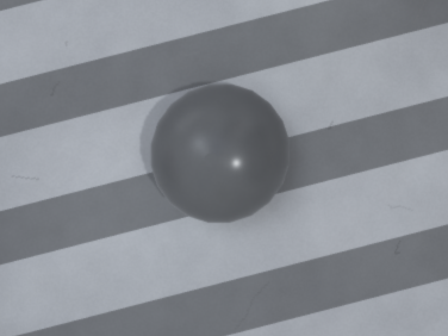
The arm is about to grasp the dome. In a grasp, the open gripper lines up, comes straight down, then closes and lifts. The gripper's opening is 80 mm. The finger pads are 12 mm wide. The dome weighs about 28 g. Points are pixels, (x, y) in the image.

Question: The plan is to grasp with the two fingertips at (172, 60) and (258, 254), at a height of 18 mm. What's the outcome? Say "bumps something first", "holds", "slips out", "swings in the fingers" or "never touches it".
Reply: slips out
